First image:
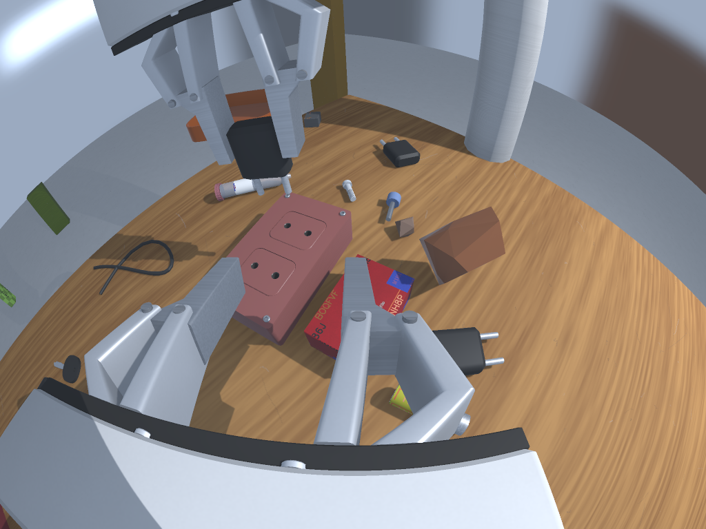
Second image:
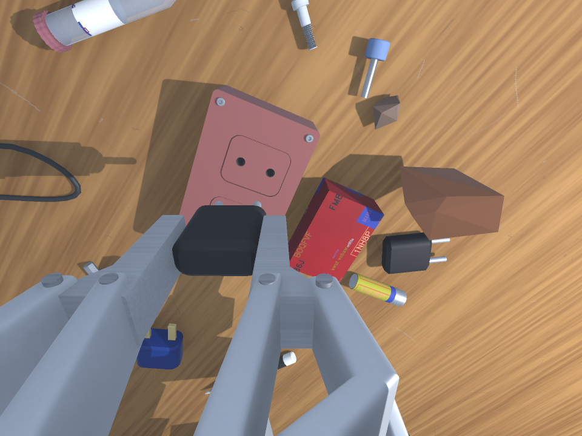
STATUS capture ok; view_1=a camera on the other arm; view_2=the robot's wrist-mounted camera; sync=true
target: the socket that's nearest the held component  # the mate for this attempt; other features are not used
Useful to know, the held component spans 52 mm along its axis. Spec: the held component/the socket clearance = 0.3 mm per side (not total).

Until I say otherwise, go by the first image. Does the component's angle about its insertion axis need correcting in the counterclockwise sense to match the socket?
No.

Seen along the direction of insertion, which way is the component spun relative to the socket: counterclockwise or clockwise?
It's spun counterclockwise.

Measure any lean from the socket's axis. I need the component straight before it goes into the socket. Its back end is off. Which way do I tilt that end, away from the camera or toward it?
Toward the camera.

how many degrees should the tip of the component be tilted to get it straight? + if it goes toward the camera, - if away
-2°

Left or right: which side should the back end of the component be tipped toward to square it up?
Right

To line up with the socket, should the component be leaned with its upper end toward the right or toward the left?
Its upper end should be leaned toward the right.

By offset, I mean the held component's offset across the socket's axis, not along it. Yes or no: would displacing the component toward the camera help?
No

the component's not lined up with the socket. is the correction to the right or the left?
to the right

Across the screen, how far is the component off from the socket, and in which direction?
8.3 mm to the left

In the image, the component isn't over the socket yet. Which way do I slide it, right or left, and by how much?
Right, 8.3 mm
